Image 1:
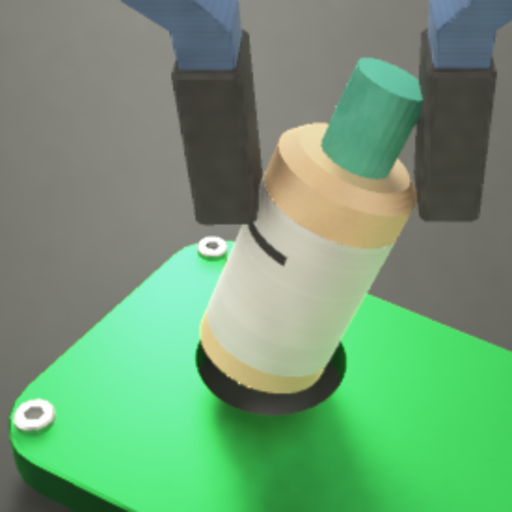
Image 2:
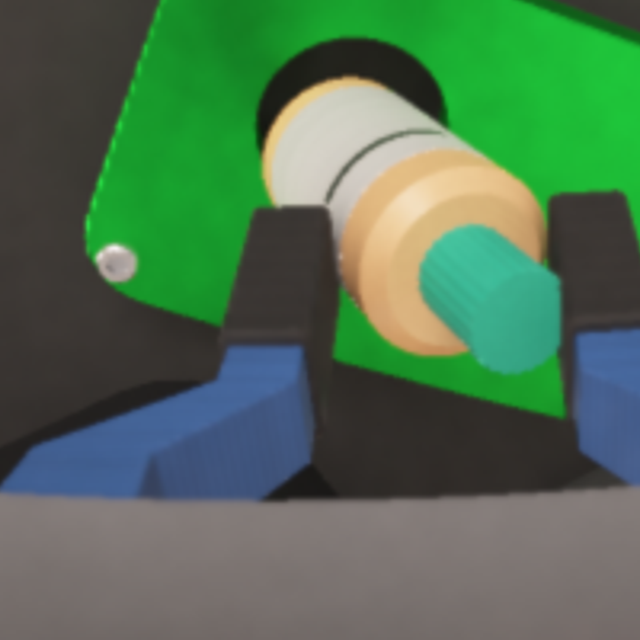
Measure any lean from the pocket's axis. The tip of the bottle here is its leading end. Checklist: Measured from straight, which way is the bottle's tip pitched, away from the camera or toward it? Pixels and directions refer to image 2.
The tip is pitched 4° away from the camera.
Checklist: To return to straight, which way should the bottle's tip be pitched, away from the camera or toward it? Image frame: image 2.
The tip should be pitched 4° toward the camera.
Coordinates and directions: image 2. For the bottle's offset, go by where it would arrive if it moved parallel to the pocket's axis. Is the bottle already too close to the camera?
No
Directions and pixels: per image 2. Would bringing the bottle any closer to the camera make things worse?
No
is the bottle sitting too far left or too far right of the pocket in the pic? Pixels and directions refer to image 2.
too far left
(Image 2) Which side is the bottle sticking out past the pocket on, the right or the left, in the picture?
left
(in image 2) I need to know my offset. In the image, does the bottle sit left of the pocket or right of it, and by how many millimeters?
Left of it, 2 mm
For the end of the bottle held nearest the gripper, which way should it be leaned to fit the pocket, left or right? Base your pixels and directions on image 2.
left
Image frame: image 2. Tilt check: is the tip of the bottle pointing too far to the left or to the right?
left
